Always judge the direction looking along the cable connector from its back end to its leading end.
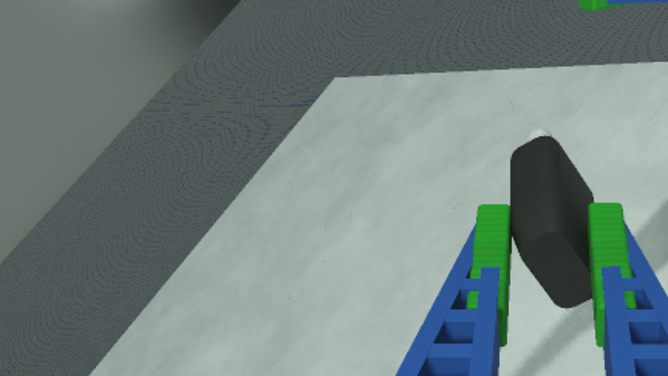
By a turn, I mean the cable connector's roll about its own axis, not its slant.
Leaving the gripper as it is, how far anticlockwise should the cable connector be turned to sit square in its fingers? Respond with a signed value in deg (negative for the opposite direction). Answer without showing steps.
-30
